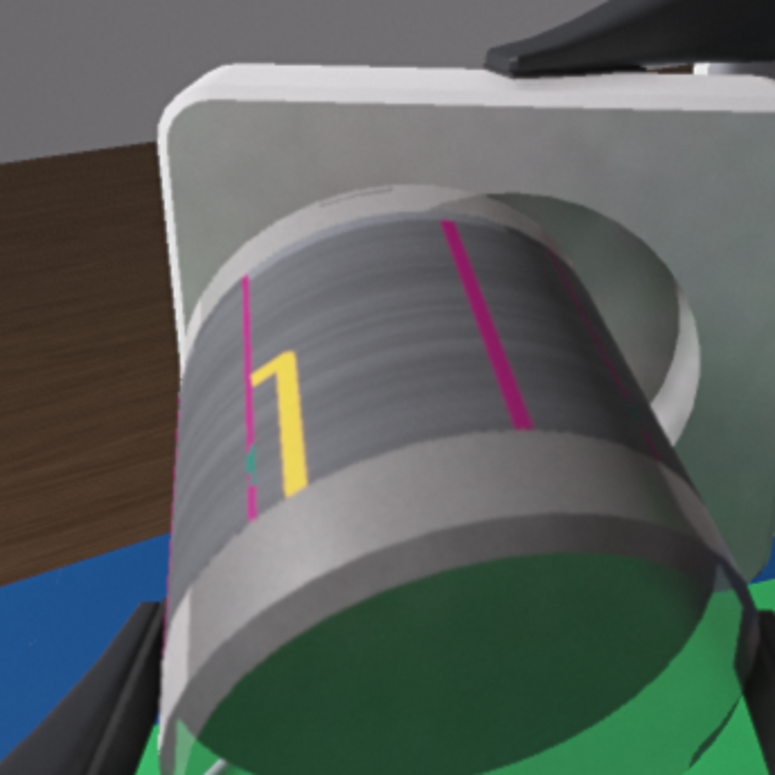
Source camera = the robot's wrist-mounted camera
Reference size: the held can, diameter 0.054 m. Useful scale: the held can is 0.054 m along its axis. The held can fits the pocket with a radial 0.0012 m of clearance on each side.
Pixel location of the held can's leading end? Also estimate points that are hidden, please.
(392, 351)
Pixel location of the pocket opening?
(507, 375)
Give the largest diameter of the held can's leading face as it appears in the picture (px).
374 px
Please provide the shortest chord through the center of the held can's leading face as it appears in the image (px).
284 px
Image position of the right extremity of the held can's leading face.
(568, 332)
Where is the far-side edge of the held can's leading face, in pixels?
(384, 481)
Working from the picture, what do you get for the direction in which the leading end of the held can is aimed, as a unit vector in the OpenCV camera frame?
[-0.23, -0.53, 0.82]
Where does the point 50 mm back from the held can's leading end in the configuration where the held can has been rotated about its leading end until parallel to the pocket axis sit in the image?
(344, 632)
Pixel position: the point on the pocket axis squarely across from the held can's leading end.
(509, 404)
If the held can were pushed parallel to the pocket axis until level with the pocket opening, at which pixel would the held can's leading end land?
(397, 325)
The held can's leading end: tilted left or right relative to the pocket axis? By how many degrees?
Left, 13 degrees
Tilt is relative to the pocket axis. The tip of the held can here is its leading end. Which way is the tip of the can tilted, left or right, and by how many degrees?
Left, 13 degrees
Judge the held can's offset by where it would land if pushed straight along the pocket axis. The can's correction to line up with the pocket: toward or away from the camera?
Away
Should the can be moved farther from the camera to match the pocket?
Yes
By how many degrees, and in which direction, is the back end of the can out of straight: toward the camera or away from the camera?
11°, away from the camera
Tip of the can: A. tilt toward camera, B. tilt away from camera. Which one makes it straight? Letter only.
B
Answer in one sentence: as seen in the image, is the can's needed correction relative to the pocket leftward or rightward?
Its needed correction is rightward.
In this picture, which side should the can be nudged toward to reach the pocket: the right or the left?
It should be nudged toward the right.
